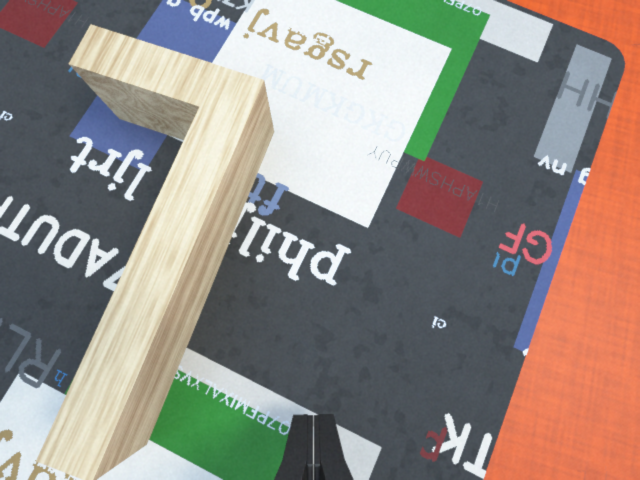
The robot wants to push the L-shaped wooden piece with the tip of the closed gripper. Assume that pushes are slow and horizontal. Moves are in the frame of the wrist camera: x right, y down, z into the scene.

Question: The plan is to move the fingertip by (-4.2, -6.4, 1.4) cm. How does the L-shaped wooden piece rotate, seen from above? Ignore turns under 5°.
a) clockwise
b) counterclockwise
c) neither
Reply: c

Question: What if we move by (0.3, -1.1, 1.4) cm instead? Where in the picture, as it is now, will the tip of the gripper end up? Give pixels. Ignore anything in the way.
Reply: (323, 373)

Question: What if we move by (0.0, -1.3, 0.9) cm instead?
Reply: (313, 372)
